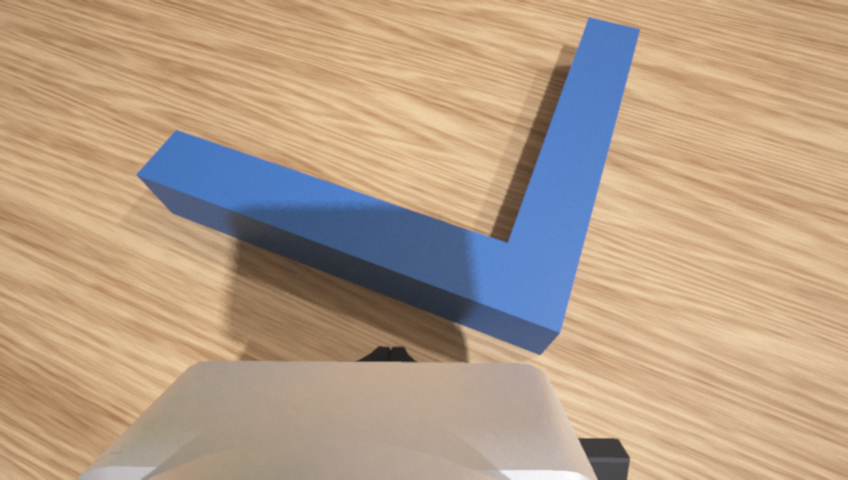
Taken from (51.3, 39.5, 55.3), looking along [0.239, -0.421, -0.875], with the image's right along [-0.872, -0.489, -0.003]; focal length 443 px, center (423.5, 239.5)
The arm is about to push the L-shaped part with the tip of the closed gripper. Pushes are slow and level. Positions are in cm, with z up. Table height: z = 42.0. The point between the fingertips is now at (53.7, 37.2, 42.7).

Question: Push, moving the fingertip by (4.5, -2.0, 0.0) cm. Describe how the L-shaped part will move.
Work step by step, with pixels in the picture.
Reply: The push goes from (391, 357) to (306, 236).
In the picture, it goes mostly up.
The center of mass is at (457, 191). Projected to the push's height, it's at (456, 199).
The push's line passes left of the center of mass.
Pushing up, left of the center of mass, turns it clockwise.
Answer: It slides, and turns clockwise by about 5° (seen from above).

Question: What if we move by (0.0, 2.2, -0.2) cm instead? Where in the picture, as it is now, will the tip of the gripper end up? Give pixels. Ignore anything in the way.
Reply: (349, 430)

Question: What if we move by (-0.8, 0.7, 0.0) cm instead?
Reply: (404, 394)

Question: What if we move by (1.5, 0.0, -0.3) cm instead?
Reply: (347, 335)

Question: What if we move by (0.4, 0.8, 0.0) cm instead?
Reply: (365, 376)
